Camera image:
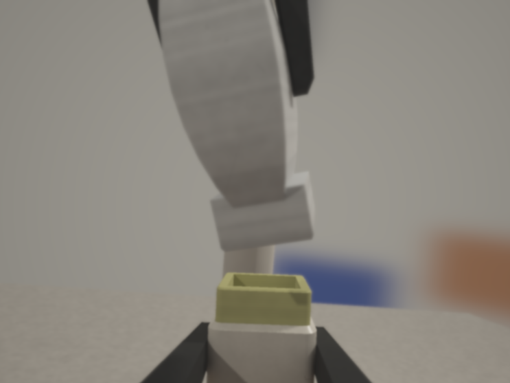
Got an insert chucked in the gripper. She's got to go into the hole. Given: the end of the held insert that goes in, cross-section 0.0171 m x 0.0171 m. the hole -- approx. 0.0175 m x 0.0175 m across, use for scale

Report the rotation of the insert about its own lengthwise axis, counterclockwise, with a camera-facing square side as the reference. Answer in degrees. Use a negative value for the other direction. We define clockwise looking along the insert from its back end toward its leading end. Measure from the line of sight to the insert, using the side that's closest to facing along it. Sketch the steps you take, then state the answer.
Across its leading end, its midline runs from [234, 238] to [313, 227]
Square to the camera, that would run from [233, 240] to [312, 225]
So it's rolled about 11° clockwise
Answer: -11
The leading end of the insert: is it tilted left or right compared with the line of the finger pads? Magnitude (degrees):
0 degrees
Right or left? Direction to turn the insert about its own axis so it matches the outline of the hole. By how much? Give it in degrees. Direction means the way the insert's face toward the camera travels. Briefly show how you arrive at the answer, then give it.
Across its leading end, its midline runs from [234, 238] to [313, 227]
Matched to the hole, that would run from [233, 240] to [312, 225]
So it's rolled about 9° left
Answer: right, 9 degrees
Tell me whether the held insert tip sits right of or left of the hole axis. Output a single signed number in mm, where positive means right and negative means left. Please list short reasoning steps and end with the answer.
Leading end at [273, 233], hole at [264, 280]
Gap along the axis ≈ 13.8 mm
Pushed straight in, it lands at [270, 301]
Its miss has a component of 6.8 px right
Scale that way ≈ 4.33 px/mm
Offset = 6.8 / 4.33 = 1.6 mm
Answer: 1.6
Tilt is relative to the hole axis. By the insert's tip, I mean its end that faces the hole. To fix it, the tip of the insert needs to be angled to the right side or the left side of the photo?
It needs to be angled to the left side.
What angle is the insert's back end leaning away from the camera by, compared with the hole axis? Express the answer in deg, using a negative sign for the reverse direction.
-12
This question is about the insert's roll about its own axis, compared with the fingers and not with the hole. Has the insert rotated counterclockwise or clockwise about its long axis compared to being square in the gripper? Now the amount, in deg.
clockwise, 9 degrees
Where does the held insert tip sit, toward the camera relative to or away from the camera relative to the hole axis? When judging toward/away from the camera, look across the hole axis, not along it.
toward
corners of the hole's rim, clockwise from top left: [233, 273], [295, 276], [301, 288], [227, 285]
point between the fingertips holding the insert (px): [249, 103]
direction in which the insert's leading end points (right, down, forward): [0.19, 0.96, 0.19]
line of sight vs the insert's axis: 75 degrees
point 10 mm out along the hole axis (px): [266, 242]
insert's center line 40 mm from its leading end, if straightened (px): [281, 35]
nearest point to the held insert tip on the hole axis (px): [266, 227]
